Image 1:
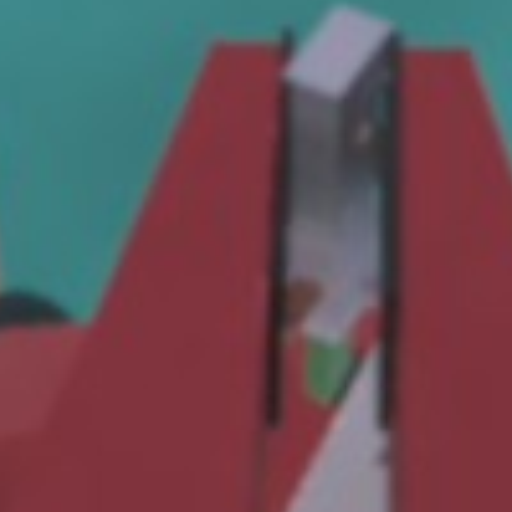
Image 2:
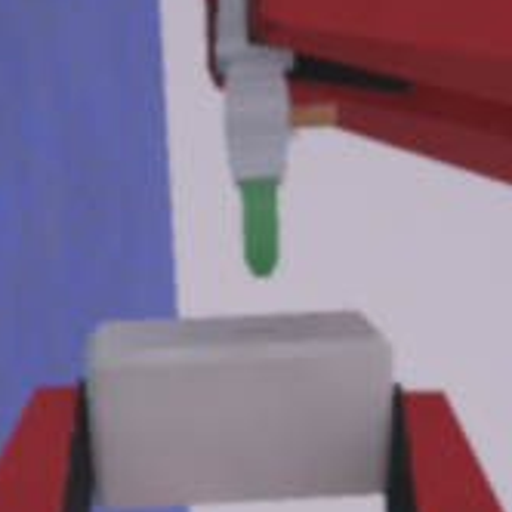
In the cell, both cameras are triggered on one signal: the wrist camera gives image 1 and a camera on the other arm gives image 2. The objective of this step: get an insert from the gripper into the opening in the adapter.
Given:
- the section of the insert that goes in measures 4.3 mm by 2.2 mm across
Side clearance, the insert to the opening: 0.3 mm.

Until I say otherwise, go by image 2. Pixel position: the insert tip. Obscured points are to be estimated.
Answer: (262, 277)

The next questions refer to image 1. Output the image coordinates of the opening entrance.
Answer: (397, 446)

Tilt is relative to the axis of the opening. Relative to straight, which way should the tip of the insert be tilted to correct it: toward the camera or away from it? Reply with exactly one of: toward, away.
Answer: toward

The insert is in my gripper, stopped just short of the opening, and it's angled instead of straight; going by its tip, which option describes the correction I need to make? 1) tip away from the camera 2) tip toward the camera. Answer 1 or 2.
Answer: 2

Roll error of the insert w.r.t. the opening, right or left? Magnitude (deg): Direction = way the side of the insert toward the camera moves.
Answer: Can't tell exactly from this view: probably between 22 degrees left and 7 degrees right. A closer look or another angle would help.

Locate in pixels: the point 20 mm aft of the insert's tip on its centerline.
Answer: (331, 241)

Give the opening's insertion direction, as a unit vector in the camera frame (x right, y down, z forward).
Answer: [0.33, 0.67, 0.67]

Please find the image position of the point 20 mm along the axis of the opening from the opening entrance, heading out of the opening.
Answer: (328, 284)

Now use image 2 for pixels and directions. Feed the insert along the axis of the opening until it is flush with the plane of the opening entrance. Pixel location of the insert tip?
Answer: (263, 338)

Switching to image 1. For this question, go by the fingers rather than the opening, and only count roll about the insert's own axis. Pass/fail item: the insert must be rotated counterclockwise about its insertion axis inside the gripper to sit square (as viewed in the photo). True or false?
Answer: True

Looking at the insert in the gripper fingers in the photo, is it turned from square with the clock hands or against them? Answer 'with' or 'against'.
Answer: with

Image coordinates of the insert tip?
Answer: (327, 395)

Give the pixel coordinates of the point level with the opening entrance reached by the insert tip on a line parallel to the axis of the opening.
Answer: (351, 450)

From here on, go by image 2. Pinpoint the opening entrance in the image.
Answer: (253, 331)

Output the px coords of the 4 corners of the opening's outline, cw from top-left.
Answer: (233, 330), (271, 328), (273, 332), (234, 334)

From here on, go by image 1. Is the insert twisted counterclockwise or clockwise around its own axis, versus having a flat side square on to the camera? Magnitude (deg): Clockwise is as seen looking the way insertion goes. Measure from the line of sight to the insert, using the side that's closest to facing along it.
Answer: Can't tell exactly from this view: probably between 60 degrees clockwise and 20 degrees clockwise. A closer look or another angle would help.

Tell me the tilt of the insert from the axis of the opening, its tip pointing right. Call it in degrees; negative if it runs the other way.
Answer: -16

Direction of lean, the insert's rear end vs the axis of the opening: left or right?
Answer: Right

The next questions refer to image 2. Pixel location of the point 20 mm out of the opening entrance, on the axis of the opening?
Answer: (249, 159)

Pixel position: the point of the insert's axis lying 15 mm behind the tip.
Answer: (257, 147)

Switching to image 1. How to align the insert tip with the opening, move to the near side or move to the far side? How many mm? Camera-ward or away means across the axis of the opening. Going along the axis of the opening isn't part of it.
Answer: Near side, 2 mm

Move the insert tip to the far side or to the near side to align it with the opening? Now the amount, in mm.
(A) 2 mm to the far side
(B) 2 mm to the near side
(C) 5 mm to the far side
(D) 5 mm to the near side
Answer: B

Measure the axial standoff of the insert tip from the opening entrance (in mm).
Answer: 7 mm

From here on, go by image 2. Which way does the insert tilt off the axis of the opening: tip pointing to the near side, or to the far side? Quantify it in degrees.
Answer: Near side, 22 degrees

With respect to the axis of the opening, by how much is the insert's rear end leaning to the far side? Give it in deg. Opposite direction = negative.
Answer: +22

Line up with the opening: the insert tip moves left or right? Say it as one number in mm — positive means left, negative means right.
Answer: +1

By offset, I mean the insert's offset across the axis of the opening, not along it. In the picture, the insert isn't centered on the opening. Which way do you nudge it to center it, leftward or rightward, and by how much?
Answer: Leftward, 1 mm
